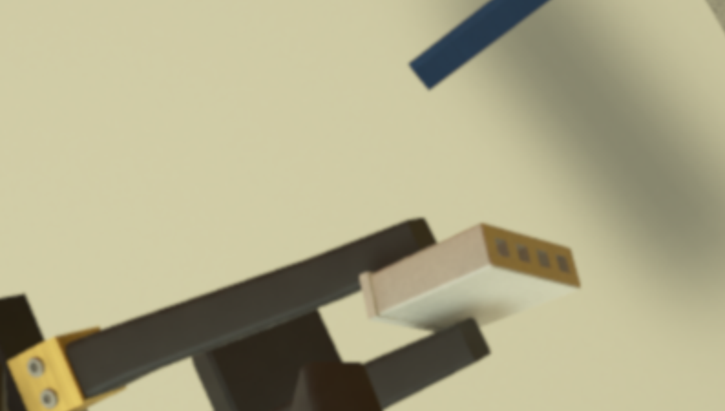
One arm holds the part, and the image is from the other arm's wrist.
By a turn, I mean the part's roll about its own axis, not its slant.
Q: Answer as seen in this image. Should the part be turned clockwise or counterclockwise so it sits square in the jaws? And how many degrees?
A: Counterclockwise, 22°
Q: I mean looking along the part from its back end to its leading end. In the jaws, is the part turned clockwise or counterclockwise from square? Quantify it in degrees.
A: Counterclockwise, 22°
